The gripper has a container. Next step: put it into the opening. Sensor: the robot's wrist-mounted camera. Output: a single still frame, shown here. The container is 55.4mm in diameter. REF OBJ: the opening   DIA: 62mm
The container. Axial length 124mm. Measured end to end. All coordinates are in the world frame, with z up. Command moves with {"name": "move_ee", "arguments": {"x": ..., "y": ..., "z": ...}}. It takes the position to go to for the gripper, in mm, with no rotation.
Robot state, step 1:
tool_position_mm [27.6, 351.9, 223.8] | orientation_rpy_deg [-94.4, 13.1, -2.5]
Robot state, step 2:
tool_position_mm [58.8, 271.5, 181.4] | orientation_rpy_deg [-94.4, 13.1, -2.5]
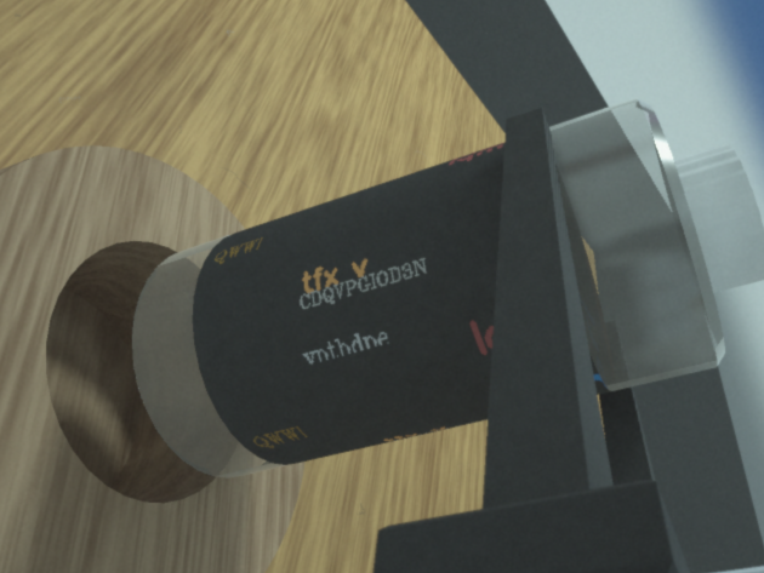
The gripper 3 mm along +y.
{"name": "move_ee", "arguments": {"x": 58.8, "y": 274.5, "z": 181.4}}
